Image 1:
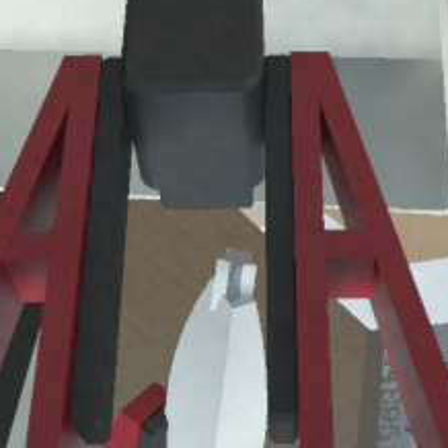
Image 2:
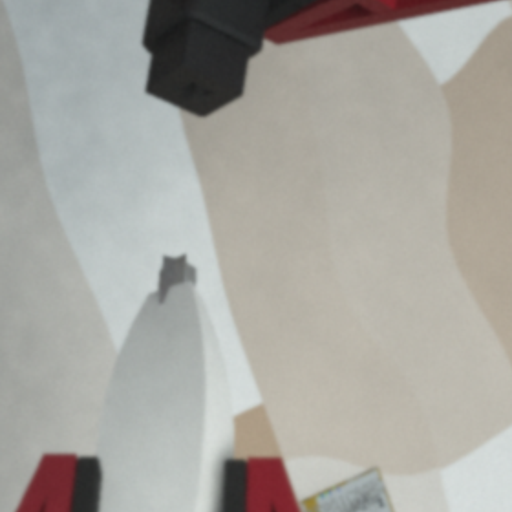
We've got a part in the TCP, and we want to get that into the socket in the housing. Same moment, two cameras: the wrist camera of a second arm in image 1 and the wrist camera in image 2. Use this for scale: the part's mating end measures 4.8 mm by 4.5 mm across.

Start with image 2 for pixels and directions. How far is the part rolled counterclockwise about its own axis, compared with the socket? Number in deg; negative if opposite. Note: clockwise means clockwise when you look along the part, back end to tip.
-28
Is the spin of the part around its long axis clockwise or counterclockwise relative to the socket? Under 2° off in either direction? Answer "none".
Clockwise
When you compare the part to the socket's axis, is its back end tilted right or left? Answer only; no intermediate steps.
Right
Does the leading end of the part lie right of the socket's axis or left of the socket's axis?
Right
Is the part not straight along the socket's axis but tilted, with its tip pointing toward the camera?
No
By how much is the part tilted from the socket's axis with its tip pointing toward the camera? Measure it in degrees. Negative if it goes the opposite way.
-26
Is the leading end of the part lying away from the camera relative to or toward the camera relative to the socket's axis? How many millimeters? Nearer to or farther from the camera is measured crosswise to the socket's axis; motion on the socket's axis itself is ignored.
1.6 mm away
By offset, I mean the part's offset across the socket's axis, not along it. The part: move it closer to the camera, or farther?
Closer
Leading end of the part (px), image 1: (237, 257)
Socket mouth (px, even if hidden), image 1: (208, 167)
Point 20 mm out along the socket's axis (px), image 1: (219, 253)
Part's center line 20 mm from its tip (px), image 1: (219, 380)
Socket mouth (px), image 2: (193, 92)
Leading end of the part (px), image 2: (177, 264)
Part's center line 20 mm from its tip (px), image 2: (168, 393)
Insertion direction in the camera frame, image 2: [0.16, -0.97, 0.19]
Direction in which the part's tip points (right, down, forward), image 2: [0.05, -0.80, 0.59]
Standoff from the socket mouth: 22.5 mm
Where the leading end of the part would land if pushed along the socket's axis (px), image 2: (204, 100)
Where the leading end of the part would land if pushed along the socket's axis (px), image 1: (229, 161)
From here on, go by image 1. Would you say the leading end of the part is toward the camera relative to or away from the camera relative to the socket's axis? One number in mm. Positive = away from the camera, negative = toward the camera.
0.4
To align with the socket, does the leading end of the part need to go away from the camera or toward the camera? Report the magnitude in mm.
0.4 mm toward
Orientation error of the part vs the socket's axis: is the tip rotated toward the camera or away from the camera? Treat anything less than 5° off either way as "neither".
Away
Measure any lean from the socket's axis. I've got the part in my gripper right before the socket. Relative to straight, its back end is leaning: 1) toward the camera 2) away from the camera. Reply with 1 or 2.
1
